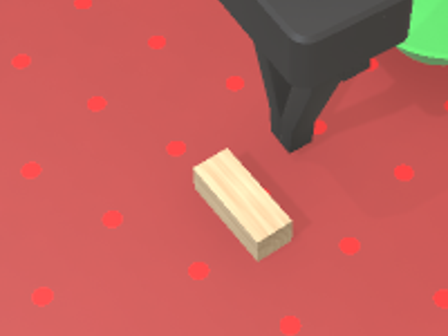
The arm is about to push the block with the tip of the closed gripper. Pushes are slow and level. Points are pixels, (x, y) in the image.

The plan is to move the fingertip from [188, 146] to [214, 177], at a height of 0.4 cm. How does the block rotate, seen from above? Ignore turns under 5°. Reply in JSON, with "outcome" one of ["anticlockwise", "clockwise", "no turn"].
{"outcome": "no turn"}
